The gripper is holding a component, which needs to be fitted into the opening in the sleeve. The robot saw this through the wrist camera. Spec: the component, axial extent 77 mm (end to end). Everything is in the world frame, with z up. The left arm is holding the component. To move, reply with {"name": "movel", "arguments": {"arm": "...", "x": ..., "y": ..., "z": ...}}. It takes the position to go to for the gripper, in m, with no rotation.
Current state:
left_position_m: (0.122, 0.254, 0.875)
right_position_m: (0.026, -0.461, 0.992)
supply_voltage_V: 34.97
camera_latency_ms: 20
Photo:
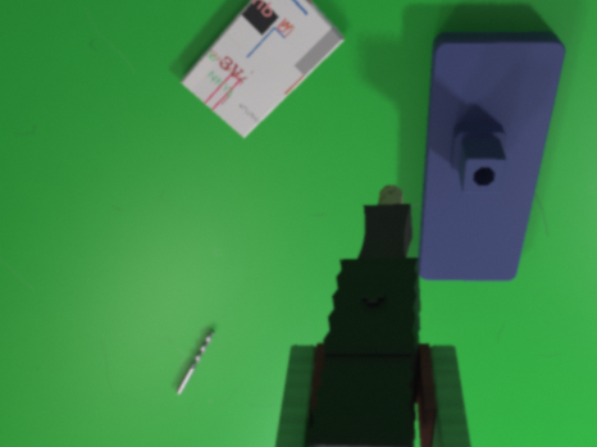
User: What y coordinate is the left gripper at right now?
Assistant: 0.254
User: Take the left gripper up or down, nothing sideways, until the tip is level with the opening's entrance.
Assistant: {"name": "movel", "arguments": {"arm": "left", "x": 0.122, "y": 0.254, "z": 0.851}}
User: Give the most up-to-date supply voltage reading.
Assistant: 34.97 V
